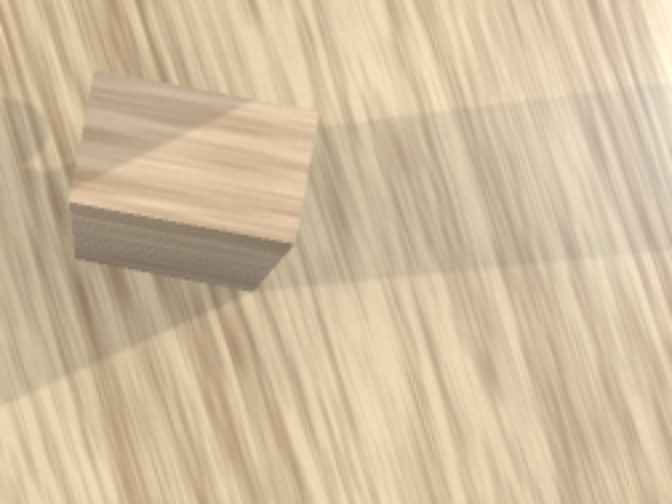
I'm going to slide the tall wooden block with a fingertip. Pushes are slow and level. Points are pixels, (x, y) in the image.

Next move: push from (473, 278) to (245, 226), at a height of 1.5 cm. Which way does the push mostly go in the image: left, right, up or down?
left

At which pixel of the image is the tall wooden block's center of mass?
(182, 193)

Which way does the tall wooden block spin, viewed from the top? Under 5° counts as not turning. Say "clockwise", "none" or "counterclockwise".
none
